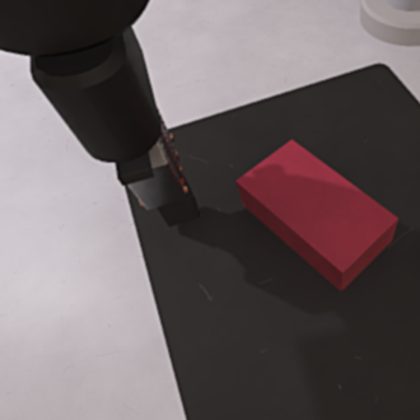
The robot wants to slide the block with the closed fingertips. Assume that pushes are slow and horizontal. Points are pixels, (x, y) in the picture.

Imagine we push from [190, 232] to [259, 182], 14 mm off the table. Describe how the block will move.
It slides, and turns clockwise by about 20° (seen from above).
